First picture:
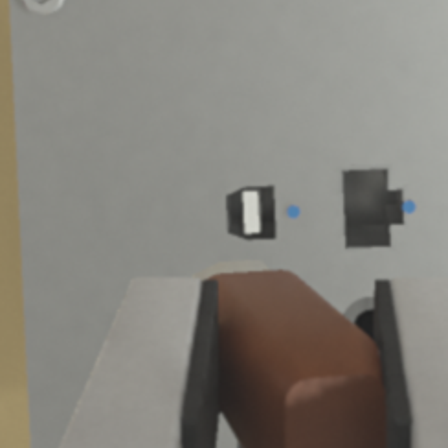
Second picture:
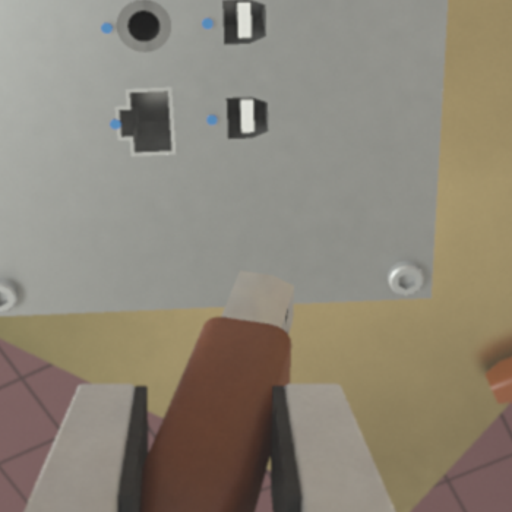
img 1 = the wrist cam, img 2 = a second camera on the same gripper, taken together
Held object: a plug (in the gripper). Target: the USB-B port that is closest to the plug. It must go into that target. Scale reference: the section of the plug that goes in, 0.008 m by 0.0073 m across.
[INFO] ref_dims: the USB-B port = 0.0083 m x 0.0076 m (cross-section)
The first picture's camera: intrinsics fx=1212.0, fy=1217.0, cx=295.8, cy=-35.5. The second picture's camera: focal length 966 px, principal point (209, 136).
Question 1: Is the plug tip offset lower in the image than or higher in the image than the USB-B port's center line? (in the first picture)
Higher
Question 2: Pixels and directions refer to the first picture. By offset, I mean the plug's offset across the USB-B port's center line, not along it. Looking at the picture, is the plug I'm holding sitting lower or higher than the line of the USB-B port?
higher
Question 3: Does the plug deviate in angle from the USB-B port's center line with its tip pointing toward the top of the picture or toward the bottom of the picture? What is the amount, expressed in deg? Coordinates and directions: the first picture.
3 degrees down
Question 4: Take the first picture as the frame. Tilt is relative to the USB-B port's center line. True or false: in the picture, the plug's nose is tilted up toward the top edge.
False
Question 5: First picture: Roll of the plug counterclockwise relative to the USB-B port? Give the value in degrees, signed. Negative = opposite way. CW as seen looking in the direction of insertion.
-3
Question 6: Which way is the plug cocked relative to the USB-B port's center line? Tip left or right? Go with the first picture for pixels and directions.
Left
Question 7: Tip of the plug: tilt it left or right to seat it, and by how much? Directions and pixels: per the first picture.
Right by 15°
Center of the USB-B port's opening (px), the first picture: (250, 213)
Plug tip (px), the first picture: (226, 298)
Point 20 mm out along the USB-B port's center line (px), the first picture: (244, 245)
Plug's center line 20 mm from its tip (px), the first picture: (268, 348)
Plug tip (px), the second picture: (266, 298)
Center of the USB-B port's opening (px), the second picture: (247, 117)
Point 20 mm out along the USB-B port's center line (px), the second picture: (253, 163)
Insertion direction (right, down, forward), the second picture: [-0.01, -0.40, 0.92]
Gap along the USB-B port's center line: 56 mm
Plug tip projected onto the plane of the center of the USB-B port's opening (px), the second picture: (247, 133)
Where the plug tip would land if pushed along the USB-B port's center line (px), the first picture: (250, 193)
